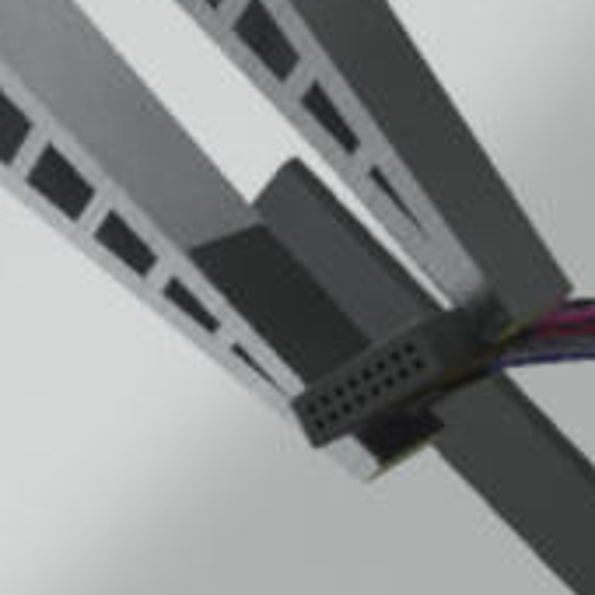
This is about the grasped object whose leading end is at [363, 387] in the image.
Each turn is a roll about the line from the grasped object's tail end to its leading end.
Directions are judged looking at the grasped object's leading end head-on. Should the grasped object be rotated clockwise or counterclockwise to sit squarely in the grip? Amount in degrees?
Counterclockwise, 15 degrees
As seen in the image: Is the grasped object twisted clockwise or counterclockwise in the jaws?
Clockwise
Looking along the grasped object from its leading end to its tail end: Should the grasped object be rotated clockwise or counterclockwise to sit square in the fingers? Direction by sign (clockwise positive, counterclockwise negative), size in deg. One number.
-15
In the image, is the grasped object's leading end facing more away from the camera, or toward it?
Toward
